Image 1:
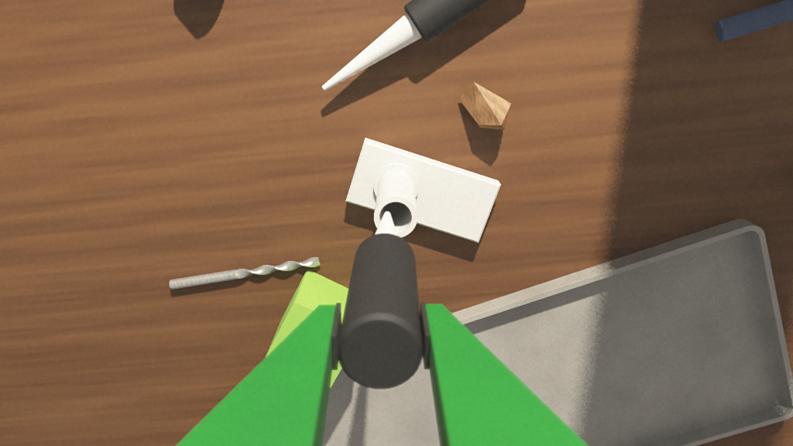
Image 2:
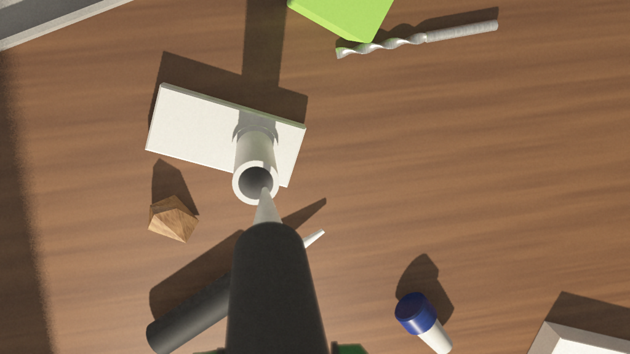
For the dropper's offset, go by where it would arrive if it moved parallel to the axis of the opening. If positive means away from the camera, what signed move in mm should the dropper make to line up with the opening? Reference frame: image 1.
+2 mm
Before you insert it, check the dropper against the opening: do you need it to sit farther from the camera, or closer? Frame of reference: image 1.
Farther
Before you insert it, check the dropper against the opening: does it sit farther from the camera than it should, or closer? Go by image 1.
Closer
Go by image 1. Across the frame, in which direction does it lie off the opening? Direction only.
left
